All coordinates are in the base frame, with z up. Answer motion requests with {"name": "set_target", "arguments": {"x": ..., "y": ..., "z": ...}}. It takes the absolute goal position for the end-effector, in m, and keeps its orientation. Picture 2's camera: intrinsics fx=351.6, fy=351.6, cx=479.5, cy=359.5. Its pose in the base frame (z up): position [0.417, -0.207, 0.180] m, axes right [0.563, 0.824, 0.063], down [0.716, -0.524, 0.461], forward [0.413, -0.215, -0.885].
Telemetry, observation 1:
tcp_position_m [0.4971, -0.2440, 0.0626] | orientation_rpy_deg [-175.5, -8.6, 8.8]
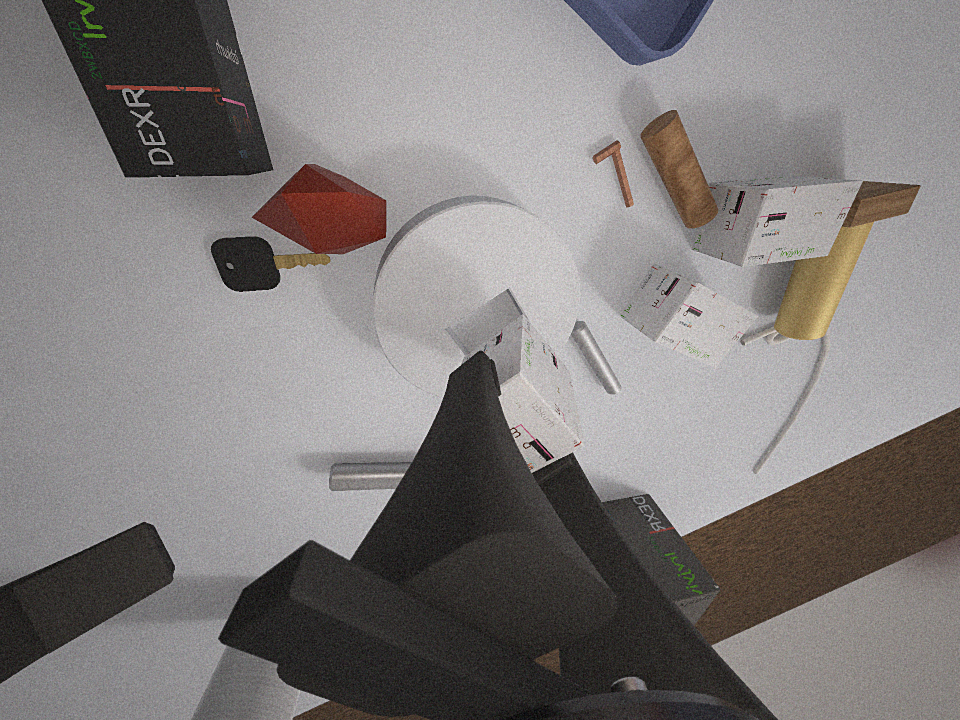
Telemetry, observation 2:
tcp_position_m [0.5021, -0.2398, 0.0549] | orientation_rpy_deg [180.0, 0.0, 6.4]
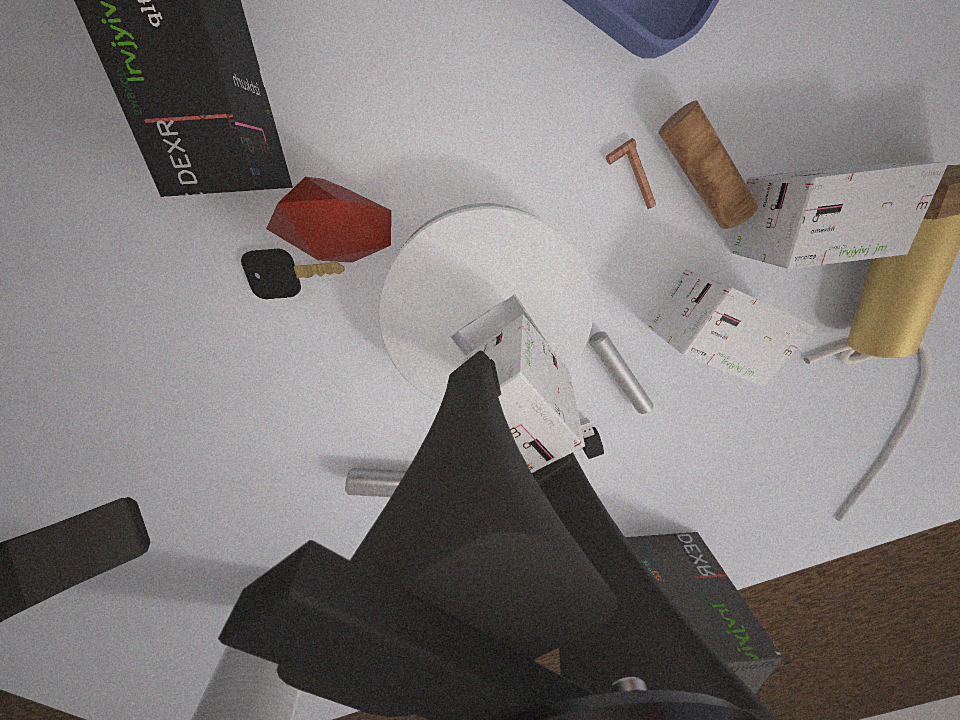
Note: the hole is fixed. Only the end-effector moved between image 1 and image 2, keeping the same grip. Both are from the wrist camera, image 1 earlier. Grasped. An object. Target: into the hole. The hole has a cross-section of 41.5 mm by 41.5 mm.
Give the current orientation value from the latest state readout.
[180.0, 0.0, 6.4]
